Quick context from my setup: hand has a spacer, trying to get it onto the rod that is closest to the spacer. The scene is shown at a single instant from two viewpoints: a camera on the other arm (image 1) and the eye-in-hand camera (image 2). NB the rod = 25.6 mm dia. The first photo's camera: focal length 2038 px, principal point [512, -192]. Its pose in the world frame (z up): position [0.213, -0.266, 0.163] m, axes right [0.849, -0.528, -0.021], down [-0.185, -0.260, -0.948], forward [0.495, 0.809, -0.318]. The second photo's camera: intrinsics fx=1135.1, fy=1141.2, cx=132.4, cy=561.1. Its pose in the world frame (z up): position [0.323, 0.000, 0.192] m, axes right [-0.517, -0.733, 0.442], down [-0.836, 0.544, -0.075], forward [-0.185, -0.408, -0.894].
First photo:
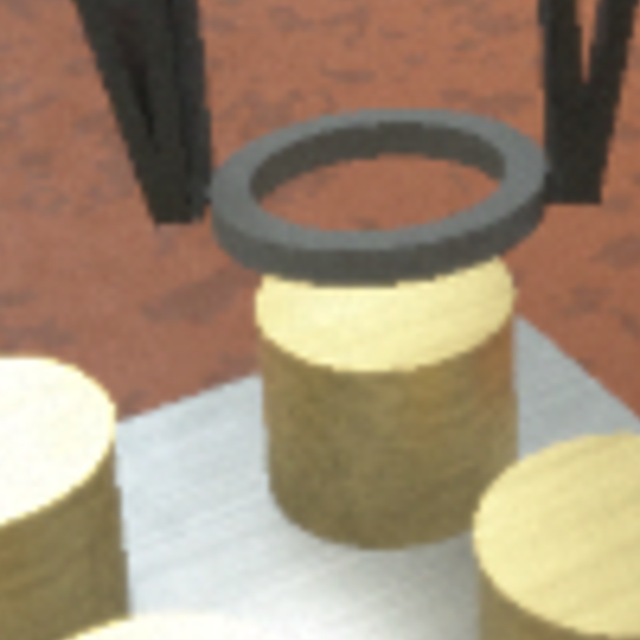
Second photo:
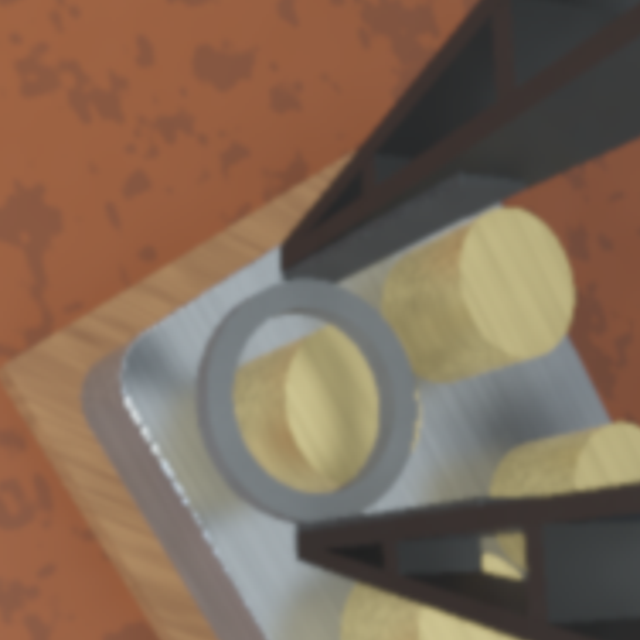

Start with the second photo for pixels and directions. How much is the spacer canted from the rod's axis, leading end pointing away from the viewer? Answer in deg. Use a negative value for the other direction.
+5

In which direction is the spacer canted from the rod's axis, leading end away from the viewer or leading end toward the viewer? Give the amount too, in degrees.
5 degrees away

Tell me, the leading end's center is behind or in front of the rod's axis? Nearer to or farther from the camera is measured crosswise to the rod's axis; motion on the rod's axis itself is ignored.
in front

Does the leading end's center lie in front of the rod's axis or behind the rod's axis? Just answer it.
in front

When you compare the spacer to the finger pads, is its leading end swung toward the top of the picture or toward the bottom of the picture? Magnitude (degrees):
Hard to tell from this view: somewhere between 18 degrees up and 11 degrees down. A closer look or another angle would help.
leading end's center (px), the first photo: [380, 210]
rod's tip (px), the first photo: [385, 295]
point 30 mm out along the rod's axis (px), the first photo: [372, 18]
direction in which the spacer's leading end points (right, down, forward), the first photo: [0.05, 0.97, 0.25]
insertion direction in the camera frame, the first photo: [0.02, 0.95, 0.32]
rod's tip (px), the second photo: [355, 405]
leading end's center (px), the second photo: [301, 405]
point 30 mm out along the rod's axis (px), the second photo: [497, 359]
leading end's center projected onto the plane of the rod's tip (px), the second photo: [291, 409]
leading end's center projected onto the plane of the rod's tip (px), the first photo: [381, 233]
